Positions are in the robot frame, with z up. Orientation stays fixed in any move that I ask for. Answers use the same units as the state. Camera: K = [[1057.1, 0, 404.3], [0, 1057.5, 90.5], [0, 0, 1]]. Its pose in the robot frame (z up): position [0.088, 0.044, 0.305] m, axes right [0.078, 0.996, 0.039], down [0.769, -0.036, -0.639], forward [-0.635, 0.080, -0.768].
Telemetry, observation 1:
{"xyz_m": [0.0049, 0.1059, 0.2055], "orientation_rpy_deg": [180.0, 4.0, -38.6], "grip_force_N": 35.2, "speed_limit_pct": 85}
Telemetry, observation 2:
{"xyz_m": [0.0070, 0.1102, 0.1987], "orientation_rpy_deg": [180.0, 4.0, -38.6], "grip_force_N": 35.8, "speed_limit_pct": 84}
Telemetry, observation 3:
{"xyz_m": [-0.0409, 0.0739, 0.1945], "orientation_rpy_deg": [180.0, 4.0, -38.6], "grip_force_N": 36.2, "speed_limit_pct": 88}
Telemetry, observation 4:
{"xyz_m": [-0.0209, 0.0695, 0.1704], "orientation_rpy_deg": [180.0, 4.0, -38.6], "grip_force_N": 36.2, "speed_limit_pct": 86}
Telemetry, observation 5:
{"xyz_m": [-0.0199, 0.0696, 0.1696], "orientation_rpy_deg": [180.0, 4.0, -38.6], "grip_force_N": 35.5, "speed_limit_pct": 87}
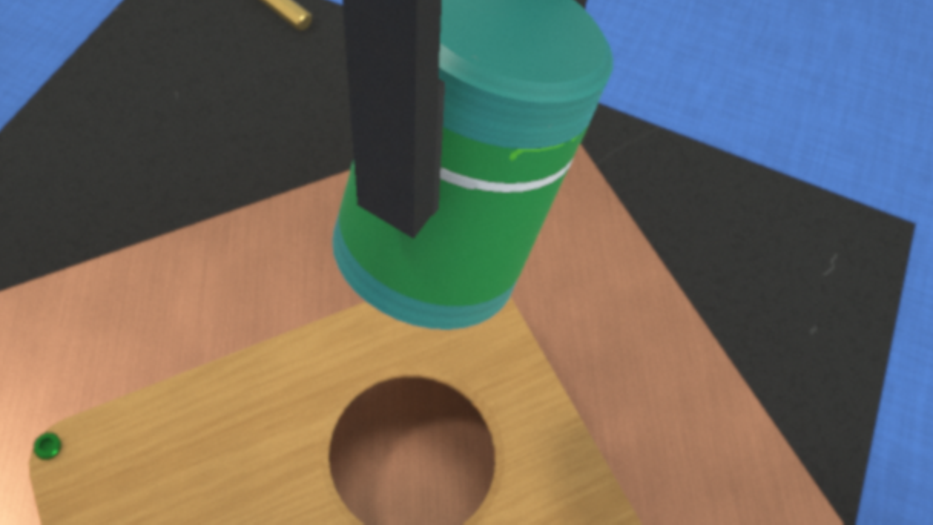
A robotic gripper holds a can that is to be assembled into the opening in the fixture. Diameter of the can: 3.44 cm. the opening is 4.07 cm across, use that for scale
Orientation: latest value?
[180.0, 4.0, -38.6]

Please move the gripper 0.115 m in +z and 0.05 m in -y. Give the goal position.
[-0.0199, 0.0196, 0.2846]

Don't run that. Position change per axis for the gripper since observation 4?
[0.0010, 0.0001, -0.0008]
